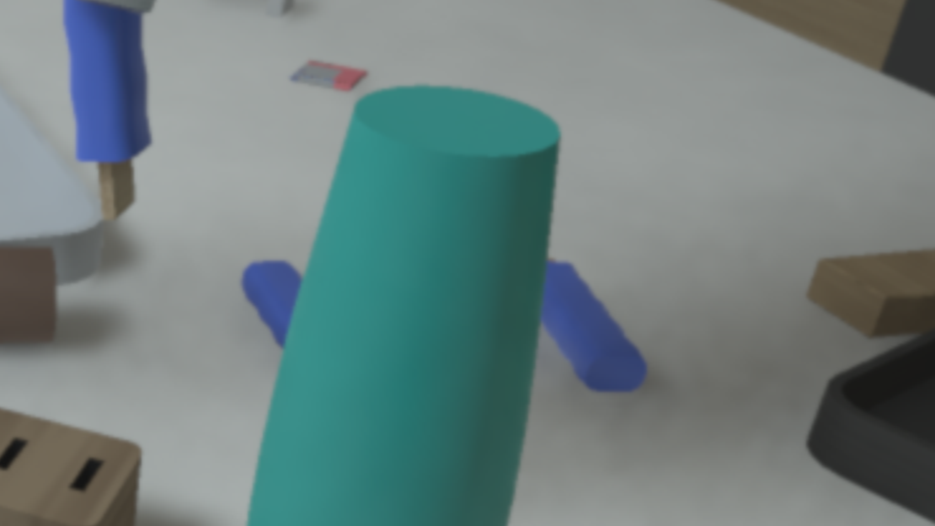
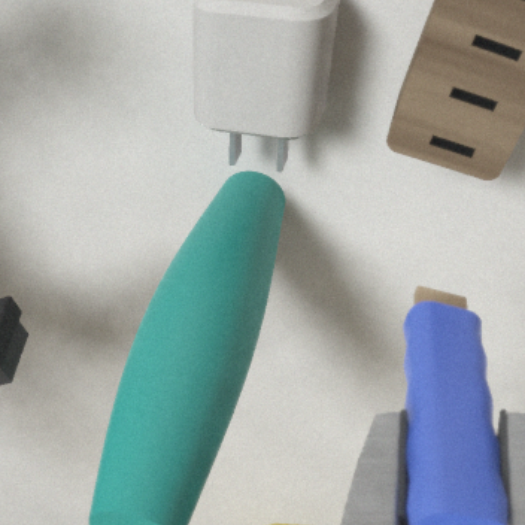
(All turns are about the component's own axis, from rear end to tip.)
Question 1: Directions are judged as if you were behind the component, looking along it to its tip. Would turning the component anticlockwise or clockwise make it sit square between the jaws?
Anticlockwise
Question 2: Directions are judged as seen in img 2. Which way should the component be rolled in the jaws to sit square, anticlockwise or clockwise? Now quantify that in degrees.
Anticlockwise, 20°
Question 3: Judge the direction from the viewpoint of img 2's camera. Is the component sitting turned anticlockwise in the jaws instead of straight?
No
